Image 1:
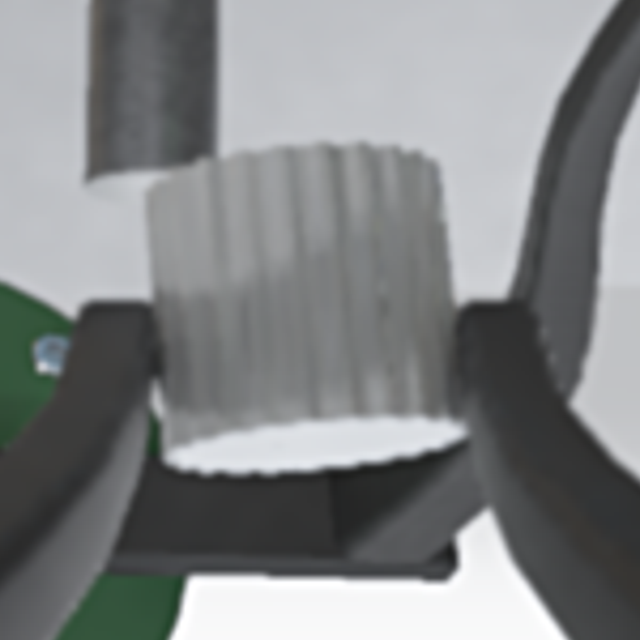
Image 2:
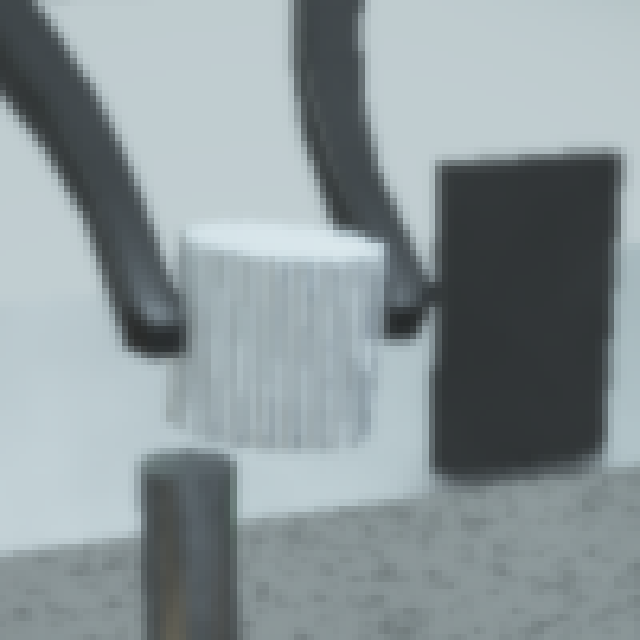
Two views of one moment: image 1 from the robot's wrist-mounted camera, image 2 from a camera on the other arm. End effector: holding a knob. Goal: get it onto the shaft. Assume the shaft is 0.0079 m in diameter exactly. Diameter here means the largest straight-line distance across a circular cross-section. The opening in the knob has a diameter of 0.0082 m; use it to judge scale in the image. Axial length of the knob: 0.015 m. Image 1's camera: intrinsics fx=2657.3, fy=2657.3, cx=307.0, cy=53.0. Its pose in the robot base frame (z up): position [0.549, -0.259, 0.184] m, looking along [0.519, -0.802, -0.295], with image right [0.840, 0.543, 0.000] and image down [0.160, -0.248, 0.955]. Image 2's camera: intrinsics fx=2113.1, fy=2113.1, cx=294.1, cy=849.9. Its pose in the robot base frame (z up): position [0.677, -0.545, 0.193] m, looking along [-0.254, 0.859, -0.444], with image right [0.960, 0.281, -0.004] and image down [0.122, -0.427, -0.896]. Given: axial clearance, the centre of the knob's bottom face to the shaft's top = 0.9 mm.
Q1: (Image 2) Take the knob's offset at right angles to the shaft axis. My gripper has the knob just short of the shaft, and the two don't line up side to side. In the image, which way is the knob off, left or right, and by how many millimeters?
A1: Right, 6.6 mm
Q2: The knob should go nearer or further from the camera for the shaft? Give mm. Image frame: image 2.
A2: Nearer, 7.3 mm.
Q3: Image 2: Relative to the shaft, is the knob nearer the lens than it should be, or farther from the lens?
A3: Farther
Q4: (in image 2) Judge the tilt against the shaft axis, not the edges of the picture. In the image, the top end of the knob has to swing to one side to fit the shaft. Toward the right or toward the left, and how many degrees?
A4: Toward the left, 5°
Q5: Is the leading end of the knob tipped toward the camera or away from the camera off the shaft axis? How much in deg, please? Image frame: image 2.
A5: toward, 1°
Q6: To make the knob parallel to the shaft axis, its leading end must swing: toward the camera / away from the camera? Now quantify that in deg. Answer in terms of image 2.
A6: away, 1°
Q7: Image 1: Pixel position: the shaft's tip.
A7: (151, 189)
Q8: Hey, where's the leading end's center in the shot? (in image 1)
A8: (292, 182)
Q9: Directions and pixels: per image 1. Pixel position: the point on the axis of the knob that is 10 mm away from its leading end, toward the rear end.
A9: (308, 357)
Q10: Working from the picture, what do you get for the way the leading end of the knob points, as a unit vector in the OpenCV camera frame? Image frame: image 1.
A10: [-0.09, -0.95, 0.29]
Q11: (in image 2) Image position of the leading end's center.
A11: (268, 426)
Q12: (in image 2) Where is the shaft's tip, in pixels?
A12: (186, 462)
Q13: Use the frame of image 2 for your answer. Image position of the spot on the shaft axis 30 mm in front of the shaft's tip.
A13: (176, 61)
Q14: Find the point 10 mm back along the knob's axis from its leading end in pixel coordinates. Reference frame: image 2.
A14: (278, 303)
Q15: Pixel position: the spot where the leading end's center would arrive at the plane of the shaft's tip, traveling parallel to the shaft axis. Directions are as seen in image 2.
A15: (268, 437)
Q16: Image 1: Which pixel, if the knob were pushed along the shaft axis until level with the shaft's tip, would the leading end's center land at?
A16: (292, 166)
